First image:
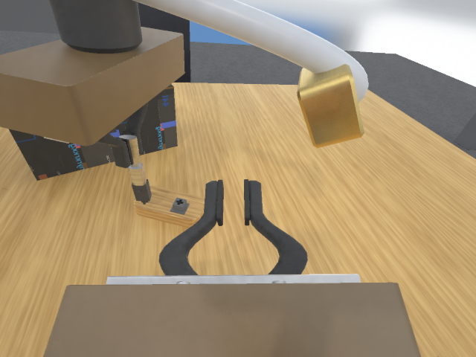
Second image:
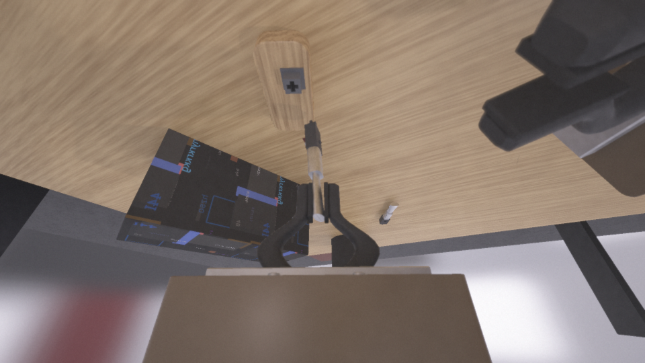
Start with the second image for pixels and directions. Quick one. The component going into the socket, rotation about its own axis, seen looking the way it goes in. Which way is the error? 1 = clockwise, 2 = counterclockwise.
2
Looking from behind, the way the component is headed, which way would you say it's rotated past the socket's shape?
Counterclockwise.
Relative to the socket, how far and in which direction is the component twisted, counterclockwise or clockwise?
It's twisted 15.6° counterclockwise.
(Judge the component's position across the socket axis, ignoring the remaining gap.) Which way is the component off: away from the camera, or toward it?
away
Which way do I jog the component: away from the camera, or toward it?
toward
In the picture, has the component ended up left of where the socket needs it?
No
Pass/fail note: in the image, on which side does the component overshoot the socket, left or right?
Right
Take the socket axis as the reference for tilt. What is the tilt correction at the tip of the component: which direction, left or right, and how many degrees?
Right, 4.2°
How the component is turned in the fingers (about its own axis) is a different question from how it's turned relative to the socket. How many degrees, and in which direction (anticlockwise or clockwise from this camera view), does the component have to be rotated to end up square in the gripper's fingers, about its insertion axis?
15.6°, clockwise
